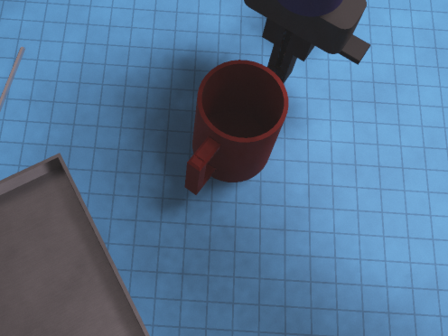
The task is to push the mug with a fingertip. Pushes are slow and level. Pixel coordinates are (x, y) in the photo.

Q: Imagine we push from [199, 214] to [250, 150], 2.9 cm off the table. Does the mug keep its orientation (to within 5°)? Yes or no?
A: No
